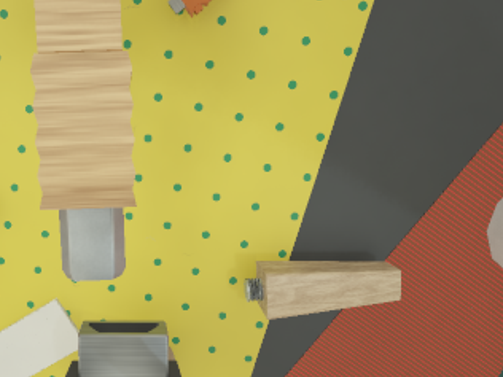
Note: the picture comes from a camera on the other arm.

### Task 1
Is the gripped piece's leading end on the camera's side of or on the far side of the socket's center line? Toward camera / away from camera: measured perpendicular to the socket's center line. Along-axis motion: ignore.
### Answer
far side
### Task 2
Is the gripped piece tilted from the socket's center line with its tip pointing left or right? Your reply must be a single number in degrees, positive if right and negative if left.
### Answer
2
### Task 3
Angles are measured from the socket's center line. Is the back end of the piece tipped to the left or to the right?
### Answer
left
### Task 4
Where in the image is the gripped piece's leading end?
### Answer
(93, 278)
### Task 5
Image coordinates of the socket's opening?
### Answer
(123, 327)
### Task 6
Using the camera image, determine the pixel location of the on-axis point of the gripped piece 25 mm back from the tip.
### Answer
(88, 178)
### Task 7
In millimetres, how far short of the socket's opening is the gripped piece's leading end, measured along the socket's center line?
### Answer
10.4 mm
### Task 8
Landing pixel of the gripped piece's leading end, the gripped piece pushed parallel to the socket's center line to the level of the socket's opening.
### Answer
(94, 317)
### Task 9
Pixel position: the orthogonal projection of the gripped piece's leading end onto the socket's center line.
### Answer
(123, 285)
